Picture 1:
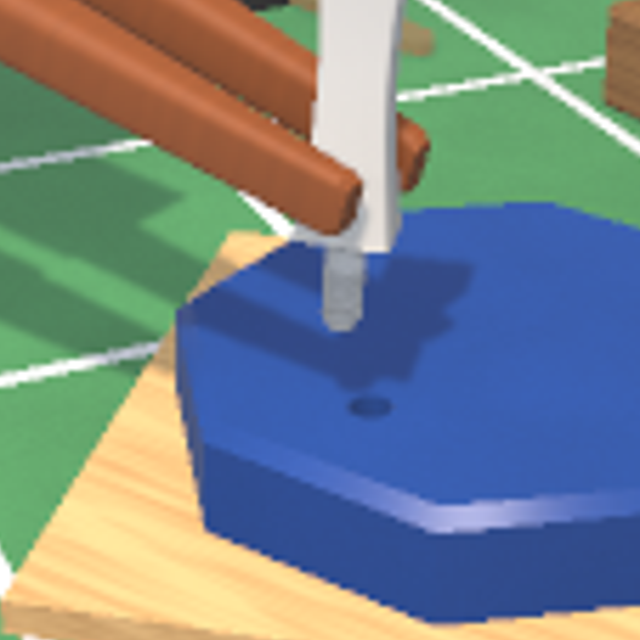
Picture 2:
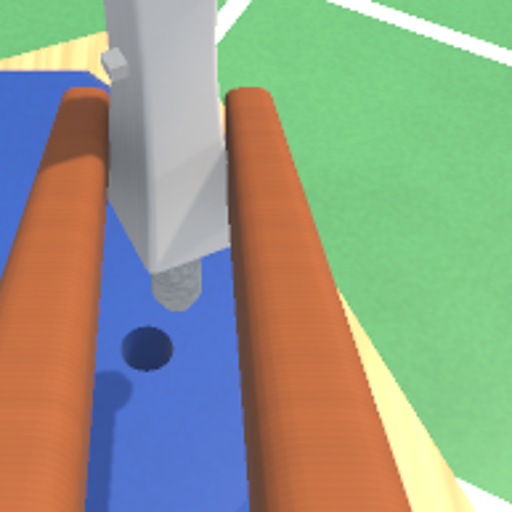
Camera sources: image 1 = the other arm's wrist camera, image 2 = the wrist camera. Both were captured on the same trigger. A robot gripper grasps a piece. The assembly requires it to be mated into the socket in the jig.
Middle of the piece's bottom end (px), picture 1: (340, 325)
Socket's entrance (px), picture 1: (370, 407)
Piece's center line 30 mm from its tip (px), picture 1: (361, 35)
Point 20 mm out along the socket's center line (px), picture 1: (373, 224)
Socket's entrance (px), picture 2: (146, 348)
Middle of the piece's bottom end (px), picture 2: (177, 299)
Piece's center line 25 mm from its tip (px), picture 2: (162, 61)
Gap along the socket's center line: 9.6 mm
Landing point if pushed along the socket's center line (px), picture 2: (177, 368)
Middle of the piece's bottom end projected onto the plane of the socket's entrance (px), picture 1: (339, 411)
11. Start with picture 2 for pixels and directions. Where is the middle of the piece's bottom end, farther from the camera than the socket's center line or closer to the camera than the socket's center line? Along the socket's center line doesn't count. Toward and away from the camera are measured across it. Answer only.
Closer
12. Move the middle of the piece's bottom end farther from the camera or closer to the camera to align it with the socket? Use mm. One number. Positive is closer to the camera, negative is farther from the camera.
-1.9
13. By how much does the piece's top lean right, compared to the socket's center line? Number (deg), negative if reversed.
-2.6
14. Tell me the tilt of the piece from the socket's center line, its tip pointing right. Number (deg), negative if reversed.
2.6
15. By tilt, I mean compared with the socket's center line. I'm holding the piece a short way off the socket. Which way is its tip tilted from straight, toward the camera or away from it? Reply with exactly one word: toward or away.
toward
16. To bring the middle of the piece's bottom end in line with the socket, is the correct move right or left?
Left
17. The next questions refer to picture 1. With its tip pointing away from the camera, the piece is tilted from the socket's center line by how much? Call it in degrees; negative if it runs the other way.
-1.1
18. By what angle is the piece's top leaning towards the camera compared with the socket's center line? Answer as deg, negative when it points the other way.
-1.1
